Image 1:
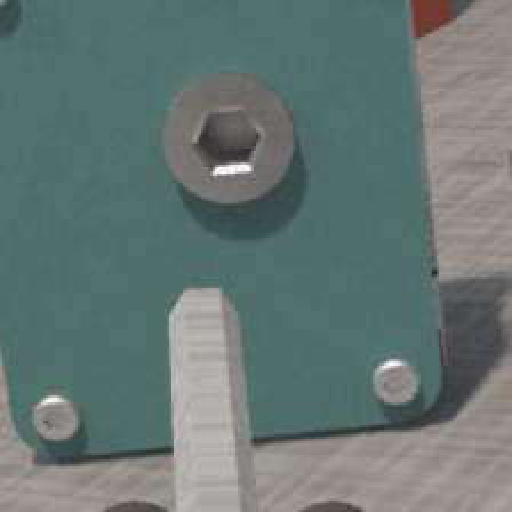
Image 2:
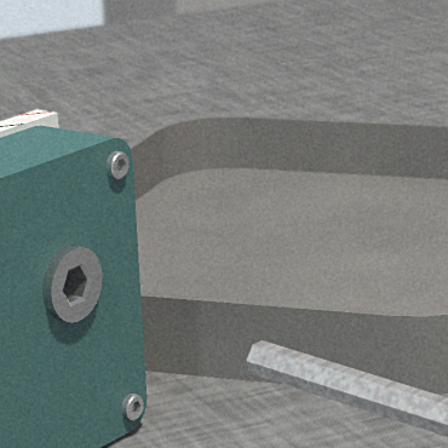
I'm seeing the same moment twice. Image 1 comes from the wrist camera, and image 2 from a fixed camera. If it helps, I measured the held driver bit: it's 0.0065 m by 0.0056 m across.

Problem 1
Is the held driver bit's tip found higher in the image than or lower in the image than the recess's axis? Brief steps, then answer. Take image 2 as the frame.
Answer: Tip at (254, 356), recess at (77, 285)
Gap along the axis ≈ 44.0 mm
Pushed straight in, it lands at (74, 314)
Its miss has a component of 29.0 px toward the bottom of the picture
Scale that way ≈ 5.11 px/mm
Offset = 29.0 / 5.11 = 5.7 mm
Answer: Lower
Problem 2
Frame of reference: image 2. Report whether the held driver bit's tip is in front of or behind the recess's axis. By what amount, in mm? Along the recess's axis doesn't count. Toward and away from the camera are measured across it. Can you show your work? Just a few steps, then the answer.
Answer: Image 2: tip at (254, 356), recess at (77, 285)
Image 1: tip at (203, 314), recess at (228, 140)
Let g be the gap along the axis, d the offset away from image 2's camera, and s the offset downward in image 2
s ≈ 5.7 mm
In image 2 it looks 34.4 mm out along the axis: 0.76 g + 0.64 d - 0.01 s = 34.4
In image 1 it looks 0.3 mm across the axis (right is positive): 0.99 d - 0.16 s = 0.3
Solving: g = 44.3 mm, d = 1.2 mm
Answer: 1.2 mm behind
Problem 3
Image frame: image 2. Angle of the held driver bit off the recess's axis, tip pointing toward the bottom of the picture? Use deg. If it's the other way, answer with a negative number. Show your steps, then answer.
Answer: Tip at (254, 356)
30 mm back along its center line: (398, 401)
If it were straight, that would be at (392, 388)
The difference has a component of 11.7 px toward the bottom of the picture
At about 5.76 px/mm, that's 11.7 / 5.76 = 2.0 mm
Its tail end leans asin(2.0 / 30) = 4° that way, so its tip points toward the top of the picture
Answer: -4
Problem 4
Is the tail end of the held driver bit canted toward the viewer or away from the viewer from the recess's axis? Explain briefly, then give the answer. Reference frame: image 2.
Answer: Tip at (254, 356)
30 mm back along its center line: (398, 401)
If it were straight, that would be at (392, 388)
The difference has a component of 9.5 px away from the viewer
At about 2.92 px/mm, that's 9.5 / 2.92 = 3.3 mm
Its tail end leans asin(3.3 / 30) = 6° that way, so its tip points toward the viewer
Answer: Away
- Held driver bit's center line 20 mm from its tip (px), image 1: (210, 410)
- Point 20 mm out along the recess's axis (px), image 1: (220, 187)
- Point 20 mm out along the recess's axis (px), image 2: (155, 302)
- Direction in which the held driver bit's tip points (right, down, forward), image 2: [-0.83, -0.21, 0.51]
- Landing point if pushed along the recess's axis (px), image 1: (223, 189)
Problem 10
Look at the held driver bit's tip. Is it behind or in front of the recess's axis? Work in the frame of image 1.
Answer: Behind
